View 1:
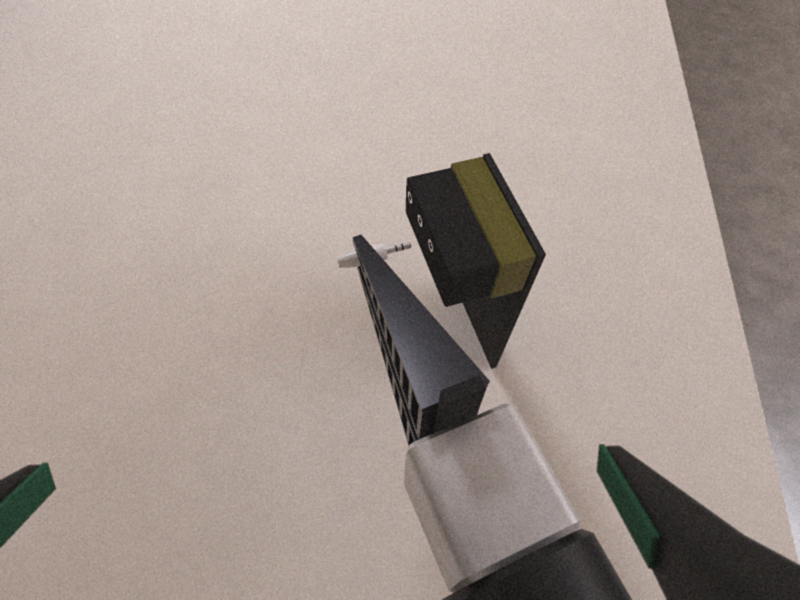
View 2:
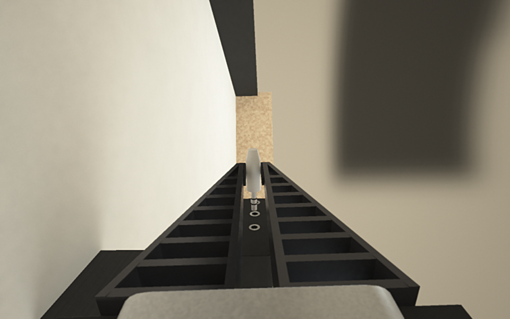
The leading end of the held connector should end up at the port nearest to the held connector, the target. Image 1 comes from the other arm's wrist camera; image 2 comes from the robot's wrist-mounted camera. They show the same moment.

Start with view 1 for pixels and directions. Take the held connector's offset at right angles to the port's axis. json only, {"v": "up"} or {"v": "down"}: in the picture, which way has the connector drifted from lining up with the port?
{"v": "up"}

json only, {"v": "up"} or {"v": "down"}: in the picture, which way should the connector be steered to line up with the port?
{"v": "down"}

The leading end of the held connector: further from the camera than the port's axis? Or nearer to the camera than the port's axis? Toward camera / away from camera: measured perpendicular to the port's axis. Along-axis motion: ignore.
Further

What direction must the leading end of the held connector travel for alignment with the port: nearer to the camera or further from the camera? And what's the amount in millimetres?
2 mm nearer
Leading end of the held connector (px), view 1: [410, 245]
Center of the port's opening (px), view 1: [430, 245]
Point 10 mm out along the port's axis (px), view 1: [412, 250]
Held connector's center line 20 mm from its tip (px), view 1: [374, 253]
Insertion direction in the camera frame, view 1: [0.95, -0.25, 0.18]
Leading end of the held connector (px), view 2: [254, 210]
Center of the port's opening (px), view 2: [254, 227]
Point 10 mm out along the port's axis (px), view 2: [254, 212]
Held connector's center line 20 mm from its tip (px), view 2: [253, 180]
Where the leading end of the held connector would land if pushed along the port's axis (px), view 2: [254, 224]
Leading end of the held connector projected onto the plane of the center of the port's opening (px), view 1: [428, 240]

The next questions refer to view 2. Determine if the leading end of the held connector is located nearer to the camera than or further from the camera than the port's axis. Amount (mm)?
3 mm further
